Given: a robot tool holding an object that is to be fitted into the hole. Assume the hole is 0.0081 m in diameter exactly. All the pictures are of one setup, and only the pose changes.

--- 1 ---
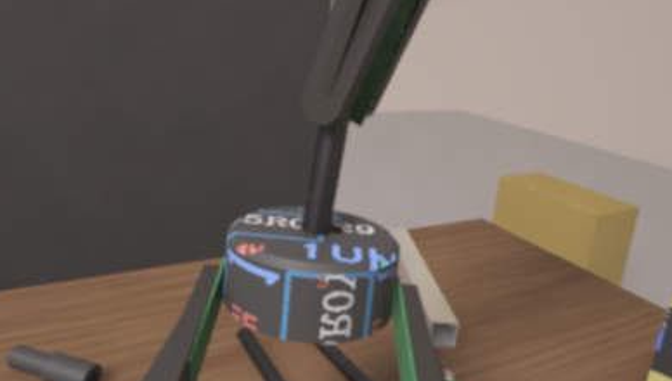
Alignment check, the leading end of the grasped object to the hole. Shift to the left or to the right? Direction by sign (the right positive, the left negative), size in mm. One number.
+3.9
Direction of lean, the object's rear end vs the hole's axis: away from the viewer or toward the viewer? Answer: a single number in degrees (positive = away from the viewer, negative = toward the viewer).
+8
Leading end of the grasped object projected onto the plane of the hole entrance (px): [314, 234]

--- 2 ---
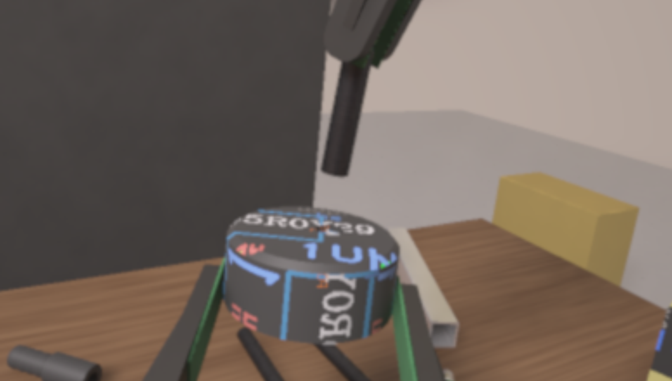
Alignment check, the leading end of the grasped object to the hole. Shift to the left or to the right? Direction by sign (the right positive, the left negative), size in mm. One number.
+0.2
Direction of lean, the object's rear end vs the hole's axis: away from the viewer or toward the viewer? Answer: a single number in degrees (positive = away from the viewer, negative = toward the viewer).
-3
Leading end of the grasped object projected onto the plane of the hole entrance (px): [328, 231]

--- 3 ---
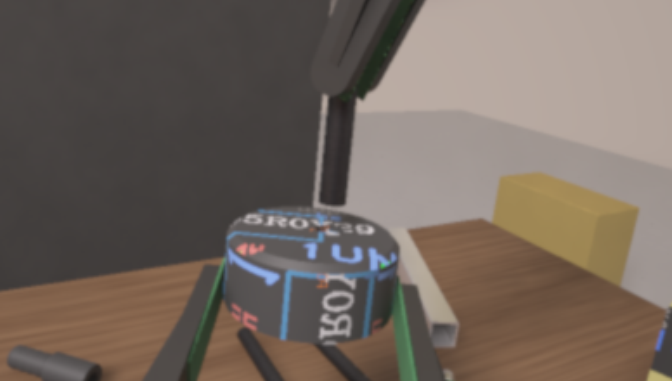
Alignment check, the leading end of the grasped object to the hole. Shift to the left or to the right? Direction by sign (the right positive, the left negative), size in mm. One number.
0.0
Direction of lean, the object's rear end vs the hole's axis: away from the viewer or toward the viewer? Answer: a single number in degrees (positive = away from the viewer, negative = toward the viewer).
0
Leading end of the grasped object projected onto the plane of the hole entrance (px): [329, 229]

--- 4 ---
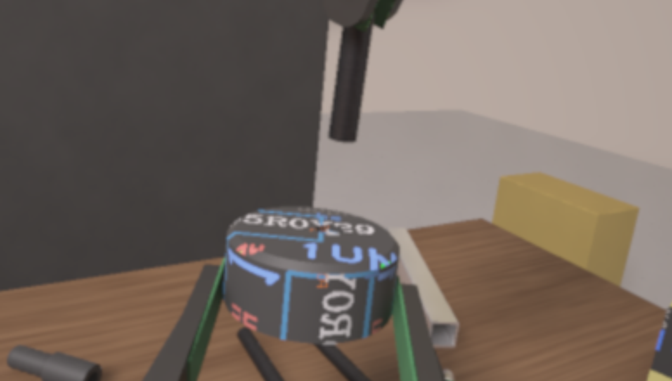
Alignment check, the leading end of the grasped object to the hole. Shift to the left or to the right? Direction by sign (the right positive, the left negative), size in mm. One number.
-1.0
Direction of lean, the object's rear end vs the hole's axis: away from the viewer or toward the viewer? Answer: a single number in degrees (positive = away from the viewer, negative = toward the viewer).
-4
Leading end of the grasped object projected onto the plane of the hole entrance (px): [333, 231]
